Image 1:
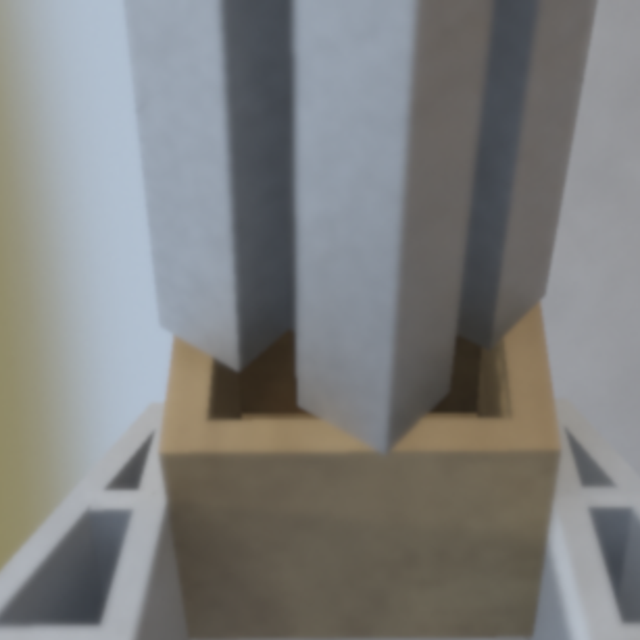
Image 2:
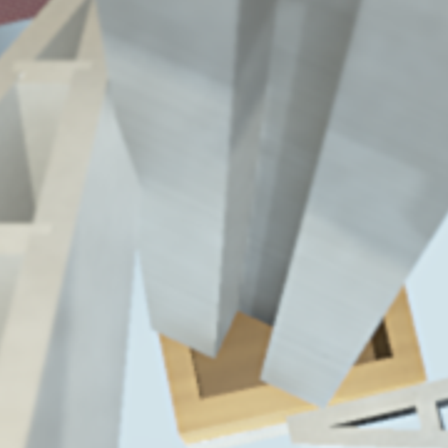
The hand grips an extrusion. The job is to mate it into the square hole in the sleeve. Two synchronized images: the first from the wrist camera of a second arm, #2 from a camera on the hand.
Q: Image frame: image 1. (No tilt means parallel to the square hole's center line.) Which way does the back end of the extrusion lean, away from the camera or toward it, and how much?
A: Toward the camera, 2 degrees.
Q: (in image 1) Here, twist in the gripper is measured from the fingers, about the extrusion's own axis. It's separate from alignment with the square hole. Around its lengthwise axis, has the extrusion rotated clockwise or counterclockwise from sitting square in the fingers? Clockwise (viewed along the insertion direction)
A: clockwise
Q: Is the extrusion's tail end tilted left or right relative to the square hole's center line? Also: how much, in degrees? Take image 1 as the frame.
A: right, 2°
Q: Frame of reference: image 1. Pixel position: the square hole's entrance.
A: [358, 319]
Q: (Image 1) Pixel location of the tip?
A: [355, 310]
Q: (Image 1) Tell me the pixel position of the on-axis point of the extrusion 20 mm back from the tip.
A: [363, 69]
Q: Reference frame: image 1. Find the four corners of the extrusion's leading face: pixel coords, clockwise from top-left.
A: [159, 326], [329, 189], [545, 295], [385, 455]
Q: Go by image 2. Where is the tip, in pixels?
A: [276, 283]
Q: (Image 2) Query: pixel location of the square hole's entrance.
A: [276, 282]
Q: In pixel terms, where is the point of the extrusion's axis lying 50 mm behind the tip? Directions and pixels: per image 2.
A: [306, 162]
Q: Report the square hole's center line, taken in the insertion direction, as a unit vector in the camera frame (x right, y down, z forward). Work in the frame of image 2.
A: [-0.02, 0.24, 0.97]
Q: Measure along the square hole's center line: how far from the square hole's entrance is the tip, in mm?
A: 1 mm
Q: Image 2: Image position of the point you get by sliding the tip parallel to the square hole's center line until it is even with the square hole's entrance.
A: [276, 284]
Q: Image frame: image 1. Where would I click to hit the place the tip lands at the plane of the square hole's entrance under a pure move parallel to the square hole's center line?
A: [355, 319]
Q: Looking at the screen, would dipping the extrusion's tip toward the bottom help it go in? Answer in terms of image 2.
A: No
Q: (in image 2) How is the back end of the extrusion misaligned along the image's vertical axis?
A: Tilted up
